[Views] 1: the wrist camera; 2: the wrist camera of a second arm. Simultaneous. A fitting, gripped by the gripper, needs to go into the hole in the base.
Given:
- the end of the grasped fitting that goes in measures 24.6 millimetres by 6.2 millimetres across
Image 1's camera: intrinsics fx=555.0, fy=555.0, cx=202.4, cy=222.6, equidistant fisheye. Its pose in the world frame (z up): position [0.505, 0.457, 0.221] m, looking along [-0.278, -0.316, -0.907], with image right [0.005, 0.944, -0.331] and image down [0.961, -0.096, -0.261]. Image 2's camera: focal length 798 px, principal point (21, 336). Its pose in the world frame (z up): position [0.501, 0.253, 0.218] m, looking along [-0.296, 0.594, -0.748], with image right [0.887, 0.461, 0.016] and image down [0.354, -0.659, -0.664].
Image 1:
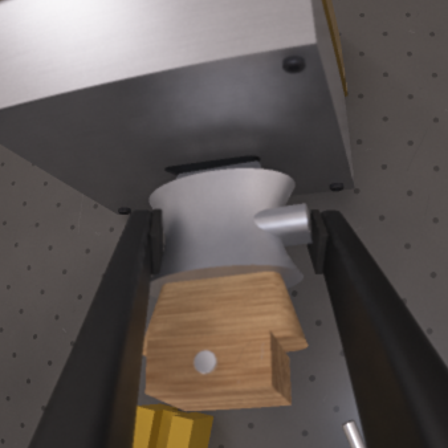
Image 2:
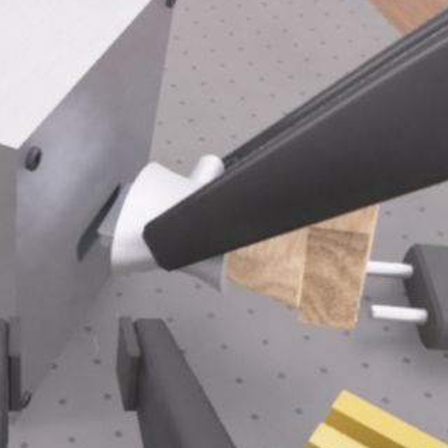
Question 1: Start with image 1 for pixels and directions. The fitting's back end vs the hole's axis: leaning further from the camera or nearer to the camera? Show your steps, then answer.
If it were straight, the fitting would be seen about 69° from end-on
It's seen about 57° from end-on
Its back end leans 69 - 57 = 12° nearer to the camera, so its leading end points further from the camera
Answer: nearer
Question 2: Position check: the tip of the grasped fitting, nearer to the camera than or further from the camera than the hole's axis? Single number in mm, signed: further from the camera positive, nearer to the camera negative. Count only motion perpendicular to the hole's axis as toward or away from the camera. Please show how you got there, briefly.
Image 1: leading end at (220, 172), hole at (214, 167)
Image 2: leading end at (113, 215), hole at (98, 224)
Let g be the gap along the axis, d the offset away from image 1's camera, and s the offset to the right in image 1
s ≈ 1.7 mm
In image 1 it looks 1.6 mm out along the axis: 0.93 g + 0.37 d = 1.6
In image 2 it looks -3.5 mm across the axis (down is positive): 0.91 d - 0.41 s = -3.5
Solving: g = 2.9 mm, d = -3.1 mm
Answer: -3.1
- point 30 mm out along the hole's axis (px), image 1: (215, 268)
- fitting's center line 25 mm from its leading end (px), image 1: (221, 253)
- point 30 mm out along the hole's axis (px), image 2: (205, 261)
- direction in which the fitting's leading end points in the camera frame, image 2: [-0.90, -0.18, 0.40]
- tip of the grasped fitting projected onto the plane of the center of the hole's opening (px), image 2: (103, 212)
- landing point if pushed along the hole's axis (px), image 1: (220, 163)
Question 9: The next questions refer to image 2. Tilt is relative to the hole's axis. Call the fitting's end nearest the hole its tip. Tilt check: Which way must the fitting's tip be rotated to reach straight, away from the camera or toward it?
The tip must be rotated 5° toward the camera.
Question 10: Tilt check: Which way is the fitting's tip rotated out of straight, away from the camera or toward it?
The tip is rotated 5° away from the camera.
